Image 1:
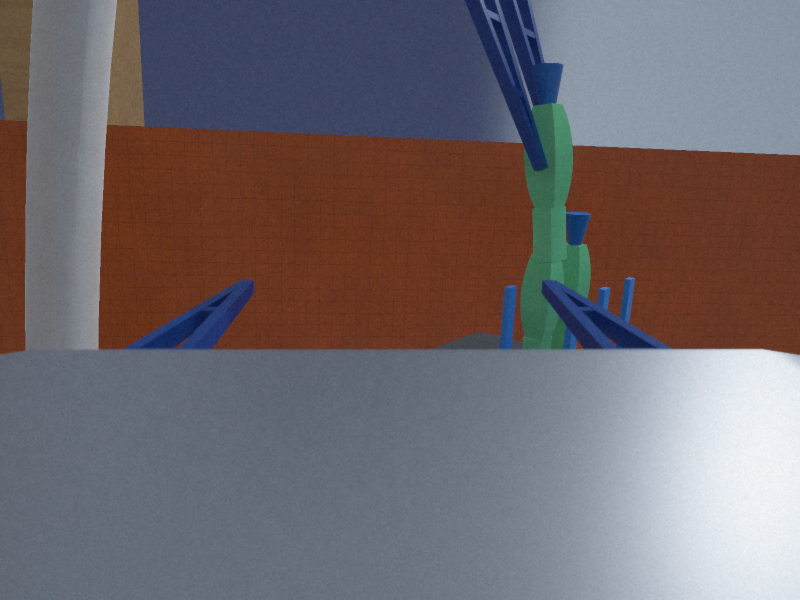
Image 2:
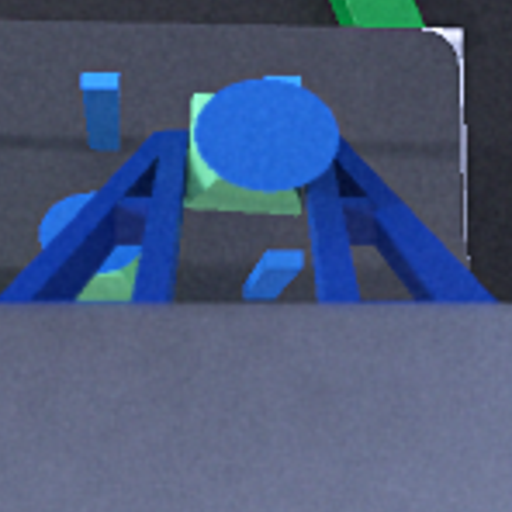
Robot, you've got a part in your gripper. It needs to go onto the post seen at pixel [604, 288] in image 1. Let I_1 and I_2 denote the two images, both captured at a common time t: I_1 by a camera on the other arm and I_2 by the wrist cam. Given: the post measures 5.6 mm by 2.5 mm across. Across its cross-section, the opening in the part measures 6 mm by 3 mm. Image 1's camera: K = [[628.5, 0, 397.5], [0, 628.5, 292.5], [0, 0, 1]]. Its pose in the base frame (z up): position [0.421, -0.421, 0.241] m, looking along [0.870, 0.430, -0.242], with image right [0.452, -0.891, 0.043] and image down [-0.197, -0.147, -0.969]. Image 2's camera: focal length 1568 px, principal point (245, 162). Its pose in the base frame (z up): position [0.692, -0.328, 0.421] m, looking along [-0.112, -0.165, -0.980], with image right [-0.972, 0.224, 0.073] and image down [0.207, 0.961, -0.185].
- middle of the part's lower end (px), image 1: (549, 261)
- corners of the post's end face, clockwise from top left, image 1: (599, 288), (604, 286), (610, 287), (605, 289)
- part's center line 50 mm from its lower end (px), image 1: (548, 132)
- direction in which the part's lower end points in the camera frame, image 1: [0.05, 0.99, 0.15]
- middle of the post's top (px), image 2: (100, 80)
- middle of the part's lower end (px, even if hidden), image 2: (229, 172)
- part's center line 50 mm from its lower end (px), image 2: (250, 150)
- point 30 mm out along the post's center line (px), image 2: (96, 28)
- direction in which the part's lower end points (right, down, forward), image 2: [-0.06, 0.06, 1.00]
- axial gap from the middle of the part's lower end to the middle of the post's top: 11.1 mm
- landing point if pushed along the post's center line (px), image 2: (224, 185)
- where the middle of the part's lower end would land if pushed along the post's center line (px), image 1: (547, 288)
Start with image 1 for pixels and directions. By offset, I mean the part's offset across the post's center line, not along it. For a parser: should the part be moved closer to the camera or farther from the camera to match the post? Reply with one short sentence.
It should be moved farther from the camera.
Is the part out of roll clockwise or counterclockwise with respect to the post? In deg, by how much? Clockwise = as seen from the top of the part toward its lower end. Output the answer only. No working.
clockwise, 3 degrees
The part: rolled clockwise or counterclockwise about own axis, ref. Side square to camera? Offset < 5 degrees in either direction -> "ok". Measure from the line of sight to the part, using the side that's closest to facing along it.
clockwise
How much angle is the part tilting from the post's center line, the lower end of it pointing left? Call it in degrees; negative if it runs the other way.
-7
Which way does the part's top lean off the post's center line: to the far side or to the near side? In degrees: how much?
far side, 4 degrees
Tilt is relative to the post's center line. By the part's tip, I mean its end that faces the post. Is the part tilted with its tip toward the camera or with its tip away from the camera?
It's tilted 4° with its tip toward the camera.
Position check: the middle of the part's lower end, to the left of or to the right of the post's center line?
left
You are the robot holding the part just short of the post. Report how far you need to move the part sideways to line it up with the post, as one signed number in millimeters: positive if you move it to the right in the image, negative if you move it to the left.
+22.4 mm
